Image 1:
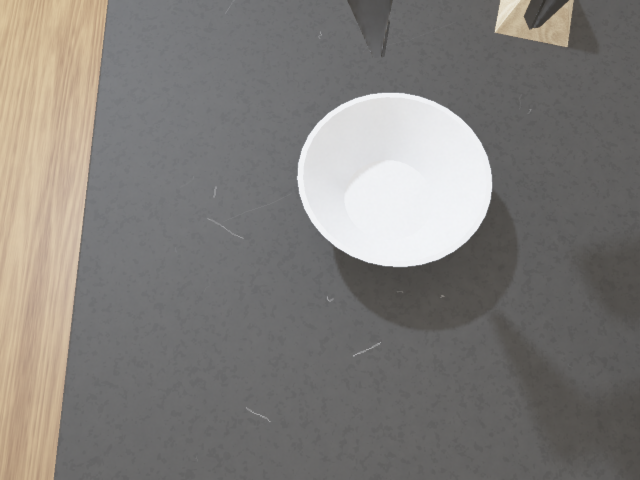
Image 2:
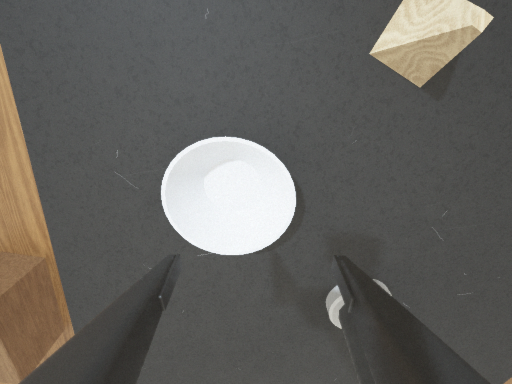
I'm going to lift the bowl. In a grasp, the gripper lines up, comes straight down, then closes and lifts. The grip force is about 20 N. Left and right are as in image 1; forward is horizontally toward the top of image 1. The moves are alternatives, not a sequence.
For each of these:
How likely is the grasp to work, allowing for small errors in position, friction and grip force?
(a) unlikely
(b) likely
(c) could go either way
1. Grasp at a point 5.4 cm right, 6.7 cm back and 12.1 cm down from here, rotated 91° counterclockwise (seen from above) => a
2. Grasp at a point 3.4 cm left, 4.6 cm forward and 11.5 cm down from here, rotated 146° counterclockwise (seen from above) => a
